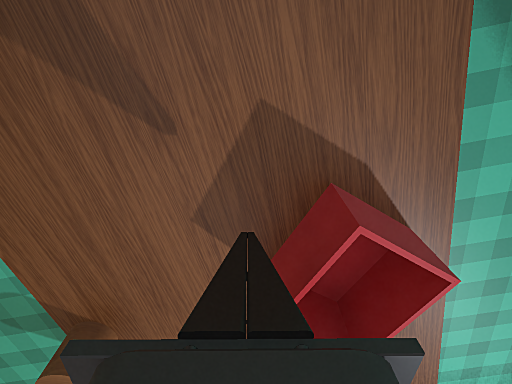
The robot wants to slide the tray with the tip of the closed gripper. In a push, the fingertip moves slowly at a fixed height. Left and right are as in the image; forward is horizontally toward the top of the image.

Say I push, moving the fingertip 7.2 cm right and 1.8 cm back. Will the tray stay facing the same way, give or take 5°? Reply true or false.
false

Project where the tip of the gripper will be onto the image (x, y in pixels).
(363, 258)

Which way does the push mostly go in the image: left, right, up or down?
right

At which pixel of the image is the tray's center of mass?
(342, 269)
